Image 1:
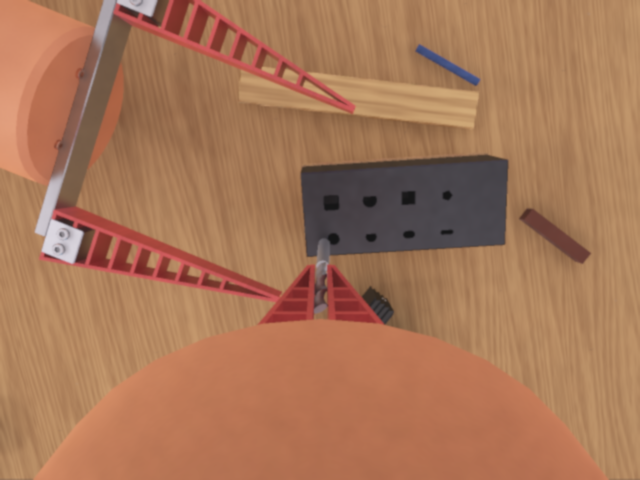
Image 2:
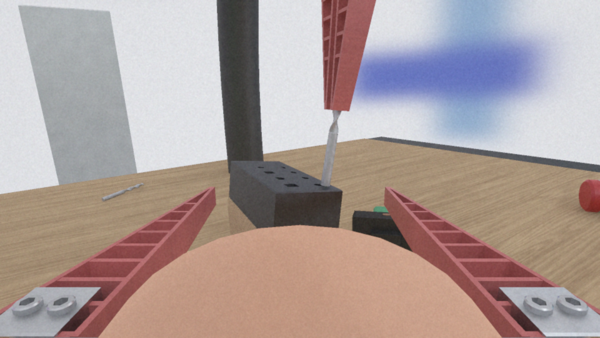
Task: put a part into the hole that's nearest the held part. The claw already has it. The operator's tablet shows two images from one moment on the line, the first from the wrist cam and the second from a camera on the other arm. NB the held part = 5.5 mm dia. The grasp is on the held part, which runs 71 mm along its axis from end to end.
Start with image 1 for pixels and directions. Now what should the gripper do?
Swing the part's tail end 3° closer to the camera, pivoting on its leading end. Move the part 4.7 mm right and 1.8 mm closer to the camera. Then push it straight in.
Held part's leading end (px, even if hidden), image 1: [324, 243]
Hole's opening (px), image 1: [333, 239]
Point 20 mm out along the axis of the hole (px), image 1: [334, 250]
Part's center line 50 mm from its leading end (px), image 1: [321, 284]
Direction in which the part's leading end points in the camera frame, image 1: [0.03, -0.31, 0.95]
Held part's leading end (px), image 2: [325, 186]
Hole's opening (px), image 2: [318, 184]
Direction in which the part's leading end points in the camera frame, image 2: [-0.14, 0.97, 0.18]
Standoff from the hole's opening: 0.3 mm
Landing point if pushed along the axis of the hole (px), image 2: [325, 186]
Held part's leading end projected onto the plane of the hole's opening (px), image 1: [324, 243]
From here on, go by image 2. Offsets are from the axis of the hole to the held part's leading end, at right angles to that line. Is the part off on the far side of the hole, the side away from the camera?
No
